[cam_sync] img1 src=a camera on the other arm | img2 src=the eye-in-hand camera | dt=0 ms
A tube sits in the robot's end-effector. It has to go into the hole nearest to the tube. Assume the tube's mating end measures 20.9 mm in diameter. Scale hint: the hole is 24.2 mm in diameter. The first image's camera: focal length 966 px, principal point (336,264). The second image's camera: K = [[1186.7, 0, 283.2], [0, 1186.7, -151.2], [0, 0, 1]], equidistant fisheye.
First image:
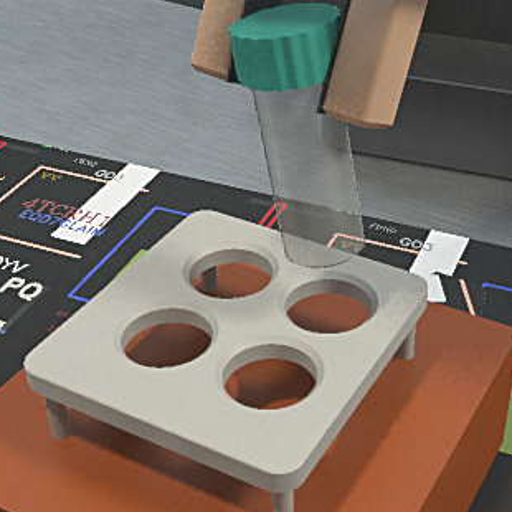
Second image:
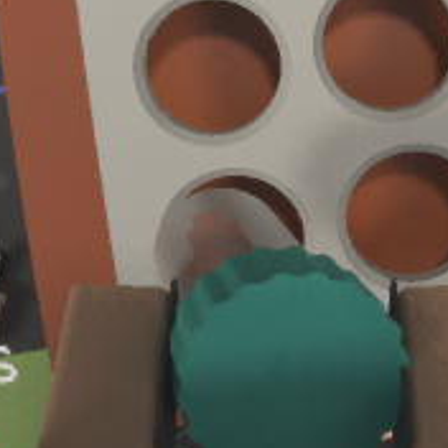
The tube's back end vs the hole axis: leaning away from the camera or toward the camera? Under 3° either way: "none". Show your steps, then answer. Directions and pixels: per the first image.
If it were straight, the tube would be seen about 54° from end-on
It's seen about 61° from end-on
Its back end leans 61 - 54 = 7° away from the camera, so its tip points toward the camera
Answer: away

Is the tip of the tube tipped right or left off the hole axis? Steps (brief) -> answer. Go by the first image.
Tip at (325,249)
50 mm back along its center line: (292,63)
If it were straight, that would be at (325,70)
The difference has a component of 33.3 px left
At about 4.35 px/mm, that's 33.3 / 4.35 = 7.7 mm
Its back end leans asin(7.7 / 50) = 9° that way, so its tip points right
Answer: right

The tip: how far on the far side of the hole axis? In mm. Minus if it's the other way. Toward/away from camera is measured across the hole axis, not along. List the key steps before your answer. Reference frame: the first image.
The first image: tip at (325,249), hole at (328,301)
The second image: tip at (219,250), hole at (236,243)
Let g be the gap along the axis, d the offset away from the first image's camera, and s the offset to the right in the first image
s ≈ -0.9 mm
In the first image it looks 13.4 mm out along the axis: 0.78 g + 0.63 d = 13.4
In the second image it looks -2.5 mm across the axis (right is positive): 0.7 d - 0.71 s = -2.5
Solving: g = 20.8 mm, d = -4.5 mm
Answer: -4.5
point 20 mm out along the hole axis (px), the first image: (328,241)
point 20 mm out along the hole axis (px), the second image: (231,273)
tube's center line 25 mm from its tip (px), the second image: (244,294)
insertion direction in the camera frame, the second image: [0.00, 0.08, 1.00]
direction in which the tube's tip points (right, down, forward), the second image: [-0.19, 0.08, 0.98]
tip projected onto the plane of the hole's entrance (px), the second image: (225,221)
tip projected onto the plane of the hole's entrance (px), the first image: (325,311)
